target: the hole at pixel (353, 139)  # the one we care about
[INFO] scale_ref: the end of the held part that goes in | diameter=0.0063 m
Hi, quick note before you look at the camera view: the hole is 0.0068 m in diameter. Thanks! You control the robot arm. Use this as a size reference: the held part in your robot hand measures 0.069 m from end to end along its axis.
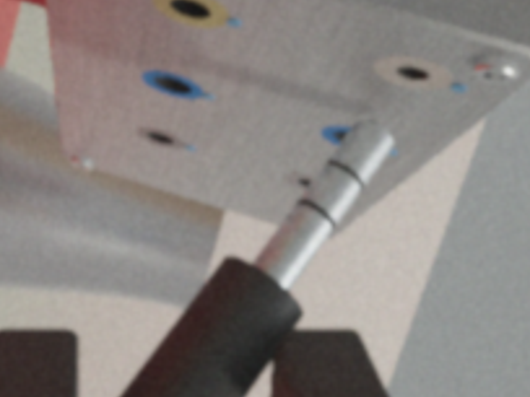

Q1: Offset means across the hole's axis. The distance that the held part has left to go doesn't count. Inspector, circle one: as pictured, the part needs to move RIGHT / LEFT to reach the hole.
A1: Left

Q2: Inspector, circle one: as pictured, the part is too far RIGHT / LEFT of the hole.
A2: Right

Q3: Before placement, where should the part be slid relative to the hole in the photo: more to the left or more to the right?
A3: It should be slid more to the left.

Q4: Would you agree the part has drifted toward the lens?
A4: Yes

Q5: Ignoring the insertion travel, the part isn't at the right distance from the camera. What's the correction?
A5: Move it farther from the camera.

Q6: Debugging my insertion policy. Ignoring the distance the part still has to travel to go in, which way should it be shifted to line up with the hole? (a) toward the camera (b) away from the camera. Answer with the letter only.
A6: b

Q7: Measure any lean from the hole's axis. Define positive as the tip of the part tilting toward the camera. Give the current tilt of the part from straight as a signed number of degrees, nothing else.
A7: -8

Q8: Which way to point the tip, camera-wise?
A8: Toward the camera.

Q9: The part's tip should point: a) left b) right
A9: a

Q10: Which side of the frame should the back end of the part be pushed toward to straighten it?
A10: Right
